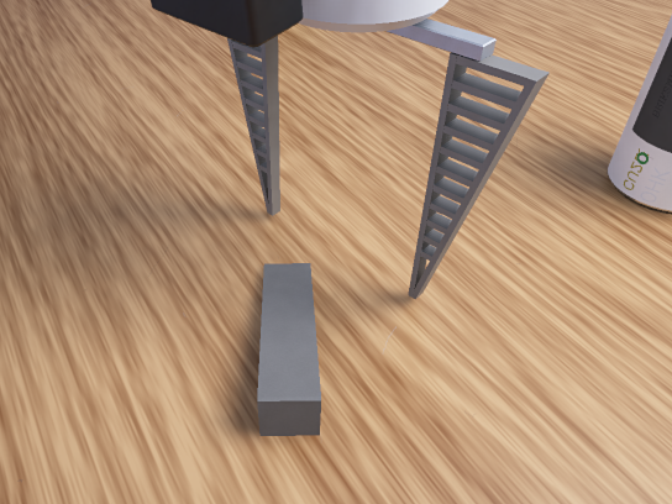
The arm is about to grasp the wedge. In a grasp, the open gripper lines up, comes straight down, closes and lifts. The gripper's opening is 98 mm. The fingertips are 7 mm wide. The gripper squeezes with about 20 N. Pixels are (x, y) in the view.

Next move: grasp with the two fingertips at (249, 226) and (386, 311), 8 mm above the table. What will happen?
A finger catches its edge, and pushes it aside.
